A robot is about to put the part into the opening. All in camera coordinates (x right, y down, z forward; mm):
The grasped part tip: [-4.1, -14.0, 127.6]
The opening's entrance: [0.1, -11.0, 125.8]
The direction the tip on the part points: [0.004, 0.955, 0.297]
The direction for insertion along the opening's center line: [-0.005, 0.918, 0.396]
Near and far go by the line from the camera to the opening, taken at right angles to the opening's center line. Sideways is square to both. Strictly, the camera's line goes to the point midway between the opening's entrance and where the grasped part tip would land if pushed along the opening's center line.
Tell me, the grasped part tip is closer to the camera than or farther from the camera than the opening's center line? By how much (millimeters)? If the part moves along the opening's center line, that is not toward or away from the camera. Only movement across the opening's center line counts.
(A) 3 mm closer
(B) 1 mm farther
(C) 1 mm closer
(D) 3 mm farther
D
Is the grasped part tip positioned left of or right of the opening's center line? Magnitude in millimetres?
left, 4 mm
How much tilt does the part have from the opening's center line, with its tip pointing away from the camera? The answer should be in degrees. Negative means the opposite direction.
-6
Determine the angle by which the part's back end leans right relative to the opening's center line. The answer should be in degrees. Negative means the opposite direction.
0
